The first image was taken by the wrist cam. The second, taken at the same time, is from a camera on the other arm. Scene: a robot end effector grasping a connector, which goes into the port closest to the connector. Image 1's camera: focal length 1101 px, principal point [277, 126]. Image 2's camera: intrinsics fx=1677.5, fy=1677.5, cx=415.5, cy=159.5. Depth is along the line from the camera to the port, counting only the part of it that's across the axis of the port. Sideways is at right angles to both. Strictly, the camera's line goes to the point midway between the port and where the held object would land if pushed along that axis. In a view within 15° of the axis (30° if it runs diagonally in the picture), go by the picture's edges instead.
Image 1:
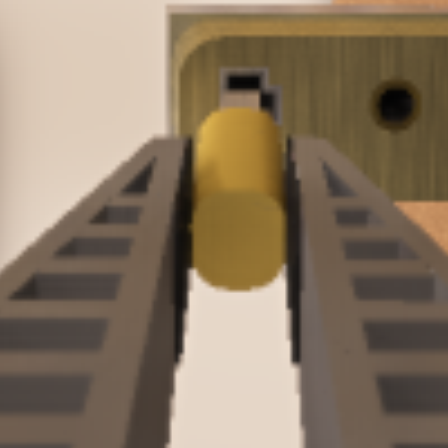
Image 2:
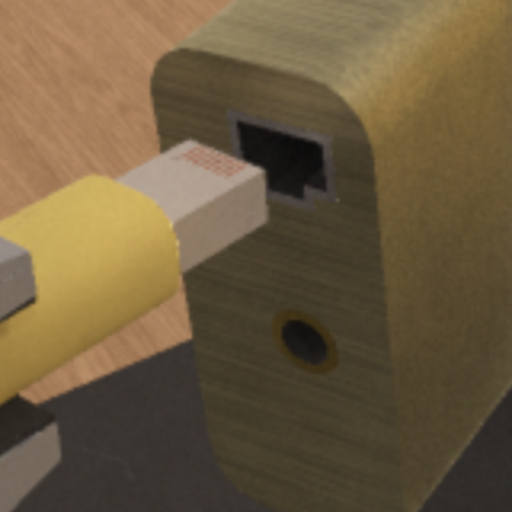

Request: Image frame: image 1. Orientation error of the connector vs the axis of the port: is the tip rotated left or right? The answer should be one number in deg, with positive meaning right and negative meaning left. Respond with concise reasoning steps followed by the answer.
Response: Tip at [240, 122]
30 mm back along its center line: [239, 187]
If it were straight, that would be at [257, 157]
The difference has a component of 17.9 px left
At about 6.71 px/mm, that's 17.9 / 6.71 = 2.7 mm
Its tail end leans asin(2.7 / 30) = 5° that way, so its tip points right
=> 5

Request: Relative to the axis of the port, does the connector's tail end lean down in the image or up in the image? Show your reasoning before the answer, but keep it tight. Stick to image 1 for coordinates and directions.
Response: Tip at [240, 122]
30 mm back along its center line: [239, 187]
If it were straight, that would be at [257, 157]
The difference has a component of 30.0 px down in the image
At about 6.57 px/mm, that's 30.0 / 6.57 = 4.6 mm
Its tail end leans asin(4.6 / 30) = 9° that way, so its tip points up in the image
=> down

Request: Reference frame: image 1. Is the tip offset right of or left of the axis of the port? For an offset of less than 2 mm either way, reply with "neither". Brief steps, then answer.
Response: Tip at [240, 122], port at [244, 106]
Gap along the axis ≈ 8.2 mm
Pushed straight in, it lands at [236, 114]
Its miss has a component of 7.8 px left
Scale that way ≈ 5.48 px/mm
Offset = 7.8 / 5.48 = 1.4 mm
=> neither

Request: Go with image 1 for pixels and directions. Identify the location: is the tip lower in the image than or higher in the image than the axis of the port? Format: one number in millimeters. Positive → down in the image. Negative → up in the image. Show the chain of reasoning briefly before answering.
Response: Tip at [240, 122], port at [244, 106]
Gap along the axis ≈ 8.2 mm
Pushed straight in, it lands at [236, 114]
Its miss has a component of 8.1 px down in the image
Scale that way ≈ 5.42 px/mm
Offset = 8.1 / 5.42 = 1.5 mm
=> 1.5
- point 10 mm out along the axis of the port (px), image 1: [249, 115]
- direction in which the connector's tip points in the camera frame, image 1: [-0.03, -0.33, 0.94]
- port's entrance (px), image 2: [281, 155]
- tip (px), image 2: [229, 179]
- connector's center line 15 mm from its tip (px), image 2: [131, 235]
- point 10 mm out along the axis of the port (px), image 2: [233, 200]
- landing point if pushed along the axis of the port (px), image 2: [269, 142]
